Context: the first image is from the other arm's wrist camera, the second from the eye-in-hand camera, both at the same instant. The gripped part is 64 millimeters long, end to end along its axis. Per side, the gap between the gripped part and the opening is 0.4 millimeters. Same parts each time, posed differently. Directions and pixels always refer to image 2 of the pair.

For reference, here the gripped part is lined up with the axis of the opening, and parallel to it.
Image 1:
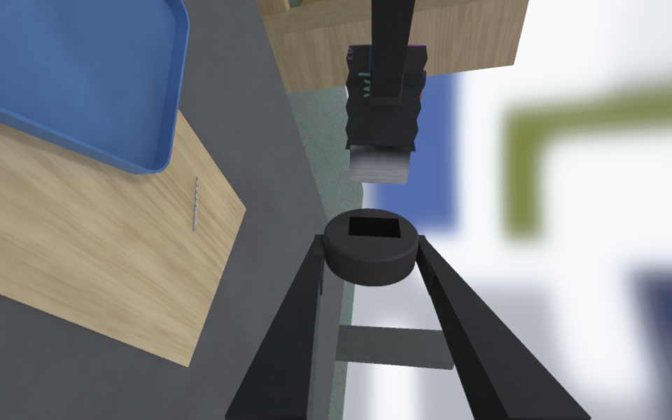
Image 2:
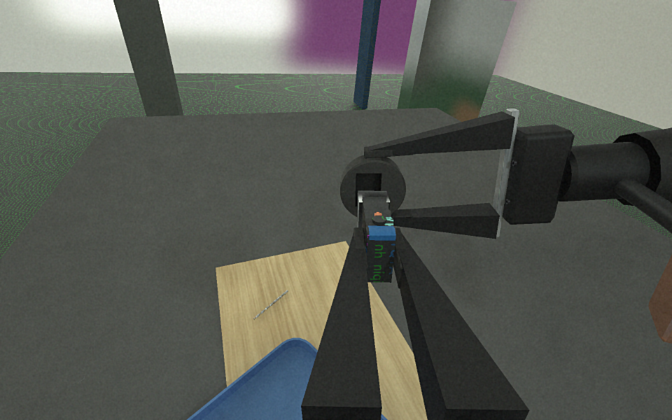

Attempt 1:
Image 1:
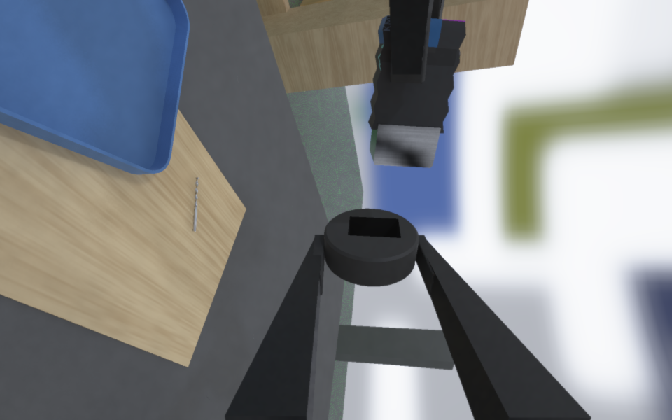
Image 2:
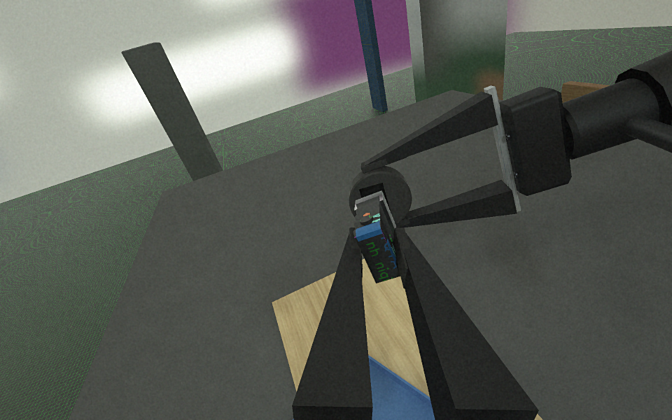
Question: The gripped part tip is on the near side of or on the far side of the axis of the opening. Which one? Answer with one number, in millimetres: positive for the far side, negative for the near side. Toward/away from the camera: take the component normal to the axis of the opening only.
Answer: -10.8
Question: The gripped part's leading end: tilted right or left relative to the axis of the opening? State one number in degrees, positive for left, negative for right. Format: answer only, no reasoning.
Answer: -2.1
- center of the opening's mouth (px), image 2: (375, 201)
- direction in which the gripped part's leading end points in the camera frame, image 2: [0.10, -0.39, 0.92]

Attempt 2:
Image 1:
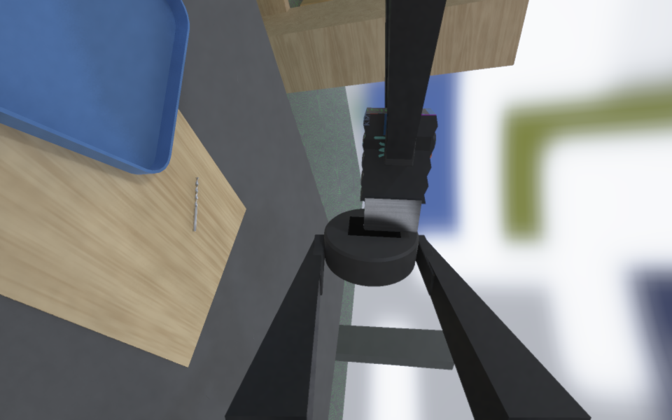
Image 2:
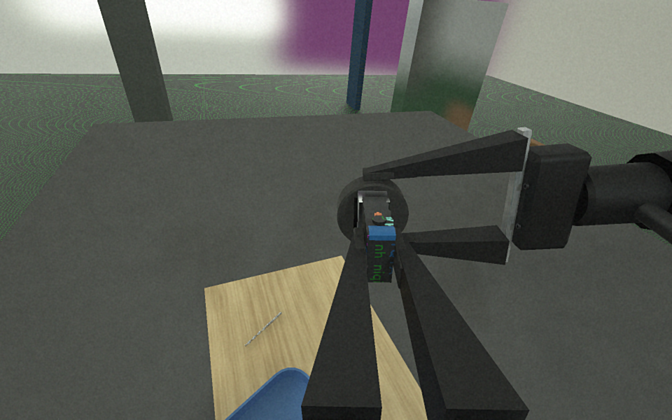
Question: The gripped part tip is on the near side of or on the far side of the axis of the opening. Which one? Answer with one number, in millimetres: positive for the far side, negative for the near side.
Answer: -8.0
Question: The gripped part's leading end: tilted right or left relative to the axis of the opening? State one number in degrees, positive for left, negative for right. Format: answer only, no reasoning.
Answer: -1.3
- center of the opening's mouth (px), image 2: (367, 215)
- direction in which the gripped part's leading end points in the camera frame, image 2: [0.02, -0.46, 0.89]
